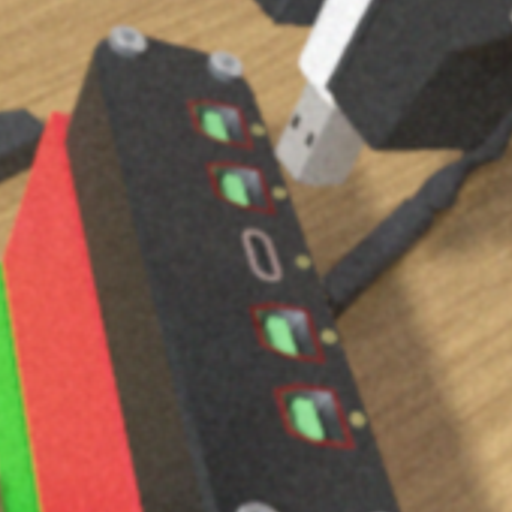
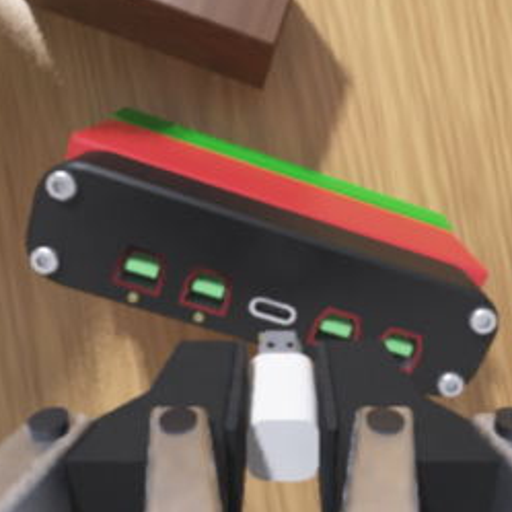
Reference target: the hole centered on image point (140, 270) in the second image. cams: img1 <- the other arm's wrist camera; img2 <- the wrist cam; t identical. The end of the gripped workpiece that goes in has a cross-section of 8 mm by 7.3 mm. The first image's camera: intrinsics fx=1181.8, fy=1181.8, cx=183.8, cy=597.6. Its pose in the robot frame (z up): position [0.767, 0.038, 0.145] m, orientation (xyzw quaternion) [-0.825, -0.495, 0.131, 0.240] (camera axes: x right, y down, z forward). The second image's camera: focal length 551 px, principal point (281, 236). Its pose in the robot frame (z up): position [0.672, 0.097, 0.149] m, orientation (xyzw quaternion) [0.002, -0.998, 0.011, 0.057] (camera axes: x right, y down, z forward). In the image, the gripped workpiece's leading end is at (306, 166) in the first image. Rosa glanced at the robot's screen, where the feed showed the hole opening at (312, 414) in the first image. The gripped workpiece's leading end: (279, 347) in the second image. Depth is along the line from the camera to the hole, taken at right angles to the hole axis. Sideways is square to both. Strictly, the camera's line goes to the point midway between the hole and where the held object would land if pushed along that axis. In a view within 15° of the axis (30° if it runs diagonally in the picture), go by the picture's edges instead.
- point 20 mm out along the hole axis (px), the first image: (391, 299)
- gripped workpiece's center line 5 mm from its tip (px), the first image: (322, 134)
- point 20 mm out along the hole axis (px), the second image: (113, 312)
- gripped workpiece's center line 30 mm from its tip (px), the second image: (282, 449)
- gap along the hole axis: 14 mm
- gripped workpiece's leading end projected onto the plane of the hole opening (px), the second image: (280, 315)
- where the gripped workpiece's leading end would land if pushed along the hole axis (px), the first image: (262, 246)
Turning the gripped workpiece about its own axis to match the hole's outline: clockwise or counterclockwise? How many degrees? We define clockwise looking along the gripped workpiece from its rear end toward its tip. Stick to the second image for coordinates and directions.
clockwise, 19°
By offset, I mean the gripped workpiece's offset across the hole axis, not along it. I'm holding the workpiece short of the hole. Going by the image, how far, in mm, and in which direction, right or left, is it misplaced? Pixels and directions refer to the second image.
31 mm, right
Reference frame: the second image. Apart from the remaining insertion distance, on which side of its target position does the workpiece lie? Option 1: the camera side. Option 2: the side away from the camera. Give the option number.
2
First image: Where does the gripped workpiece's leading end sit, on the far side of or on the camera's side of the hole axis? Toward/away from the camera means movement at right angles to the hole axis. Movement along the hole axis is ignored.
far side
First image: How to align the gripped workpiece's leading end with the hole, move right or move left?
right
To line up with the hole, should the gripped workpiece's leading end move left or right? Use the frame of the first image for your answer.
right
